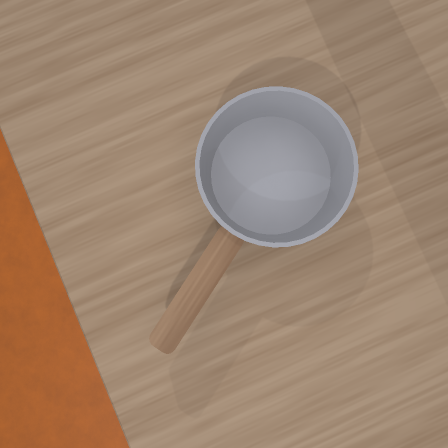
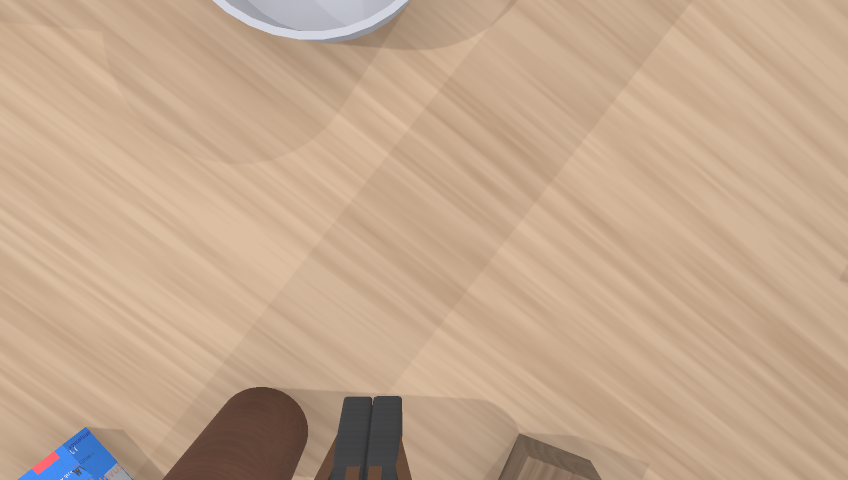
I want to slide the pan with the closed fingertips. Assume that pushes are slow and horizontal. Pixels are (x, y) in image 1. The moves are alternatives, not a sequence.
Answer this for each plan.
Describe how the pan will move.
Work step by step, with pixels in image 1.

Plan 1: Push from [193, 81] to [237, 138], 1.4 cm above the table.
Center of mass: [266, 181]
Looking along the push, its line passes 0.3 cm left of the center of mass.
That leaves almost no lever to turn it.
Answer: It slides along with almost no turn.

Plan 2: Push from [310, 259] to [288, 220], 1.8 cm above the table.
Center of mass: [266, 181]
Looking along the push, its line passes 0.1 cm left of the center of mass.
That leaves almost no lever to turn it.
Answer: It slides along with almost no turn.

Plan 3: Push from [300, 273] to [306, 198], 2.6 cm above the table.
Center of mass: [266, 181]
Looking along the push, its line passes 3.2 cm right of the center of mass.
Pushing on the right turns it counterclockwise.
Answer: It slides, and turns counterclockwise by about 25° (seen from above).

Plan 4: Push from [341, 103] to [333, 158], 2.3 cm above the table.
Center of mass: [266, 181]
Looking along the push, its line passes 5.0 cm left of the center of mass.
Pushing on the left turns it clockwise.
Answer: It slides, and turns clockwise by about 20° (seen from above).

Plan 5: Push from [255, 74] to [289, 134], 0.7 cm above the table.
Center of mass: [266, 181]
Looking along the push, its line passes 3.8 cm left of the center of mass.
Pushing on the left turns it clockwise.
Answer: It slides, and turns clockwise by about 25° (seen from above).
